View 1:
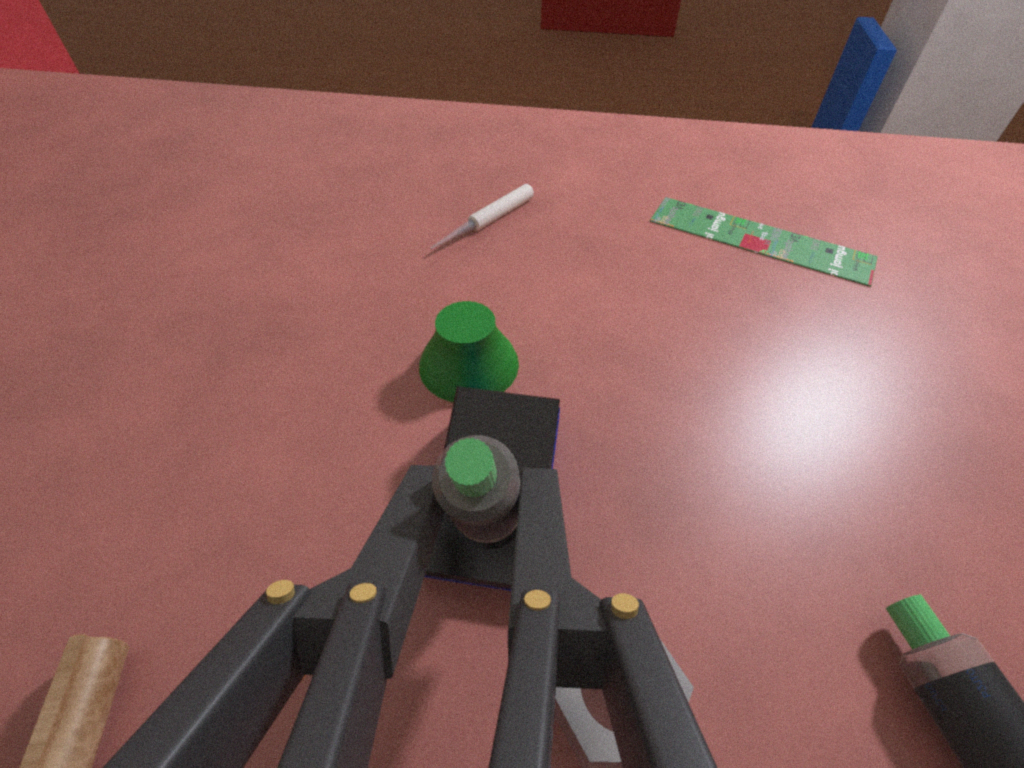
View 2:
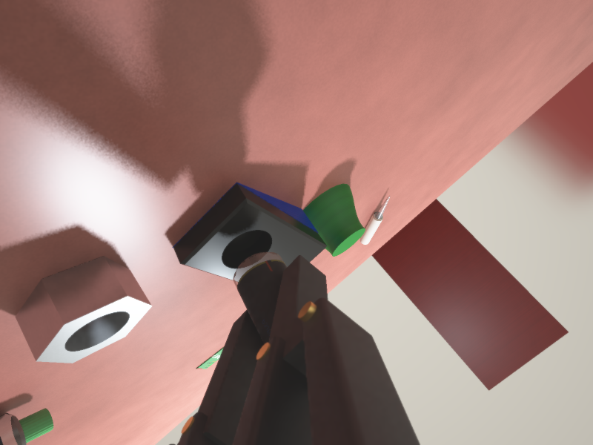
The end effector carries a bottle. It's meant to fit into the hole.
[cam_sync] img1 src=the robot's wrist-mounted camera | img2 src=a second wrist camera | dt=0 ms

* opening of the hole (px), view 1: x=489, y=512
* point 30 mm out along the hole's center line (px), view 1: x=480, y=491
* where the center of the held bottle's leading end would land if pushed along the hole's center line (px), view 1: x=490, y=513
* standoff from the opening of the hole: 0.0092 m
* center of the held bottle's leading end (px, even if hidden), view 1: x=487, y=507
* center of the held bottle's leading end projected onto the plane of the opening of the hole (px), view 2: x=246, y=250
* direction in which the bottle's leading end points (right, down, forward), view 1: [0.04, 0.40, 0.92]
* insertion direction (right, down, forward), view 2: [-0.47, -0.67, 0.57]
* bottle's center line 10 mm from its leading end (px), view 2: x=266, y=286
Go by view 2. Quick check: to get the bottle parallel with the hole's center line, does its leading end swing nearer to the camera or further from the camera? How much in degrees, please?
0°
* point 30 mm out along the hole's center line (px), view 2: x=280, y=308
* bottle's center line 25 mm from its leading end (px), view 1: x=480, y=489
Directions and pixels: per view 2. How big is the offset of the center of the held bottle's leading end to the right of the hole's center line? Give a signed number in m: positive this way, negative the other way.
-0.0004
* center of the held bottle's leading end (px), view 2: x=256, y=266
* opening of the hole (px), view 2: x=247, y=250
